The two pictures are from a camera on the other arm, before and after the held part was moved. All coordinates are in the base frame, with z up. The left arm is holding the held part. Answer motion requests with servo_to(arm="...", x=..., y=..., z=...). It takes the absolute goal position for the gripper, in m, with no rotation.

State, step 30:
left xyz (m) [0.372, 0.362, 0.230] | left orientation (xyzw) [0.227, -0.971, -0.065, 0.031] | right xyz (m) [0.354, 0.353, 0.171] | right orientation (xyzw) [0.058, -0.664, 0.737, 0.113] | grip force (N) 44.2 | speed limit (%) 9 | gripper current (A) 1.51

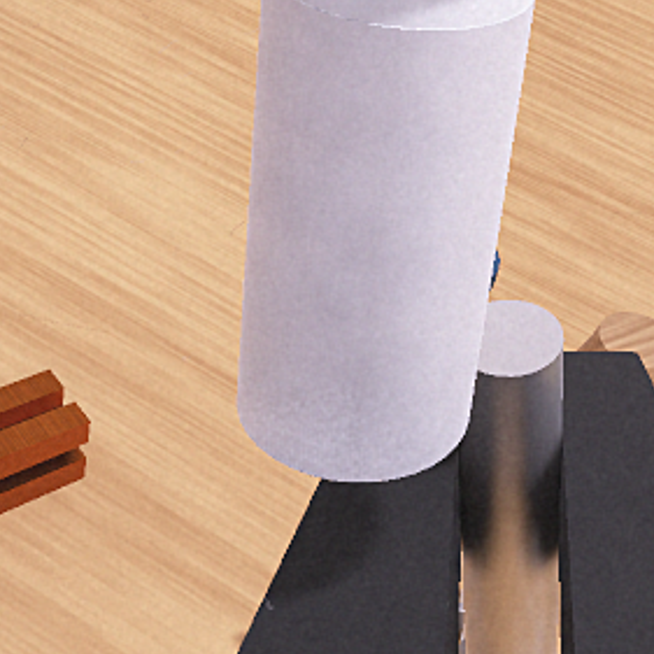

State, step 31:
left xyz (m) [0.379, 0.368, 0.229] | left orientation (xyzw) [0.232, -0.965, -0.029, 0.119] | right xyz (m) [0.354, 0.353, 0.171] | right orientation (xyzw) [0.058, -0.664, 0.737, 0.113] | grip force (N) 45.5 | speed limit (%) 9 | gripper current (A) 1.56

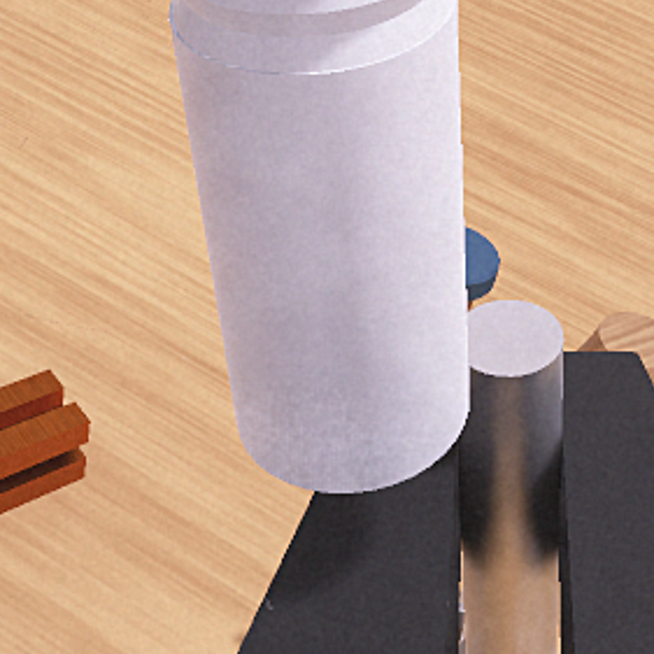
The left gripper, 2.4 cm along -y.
servo_to(arm="left", x=0.379, y=0.344, z=0.229)
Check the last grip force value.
45.5 N
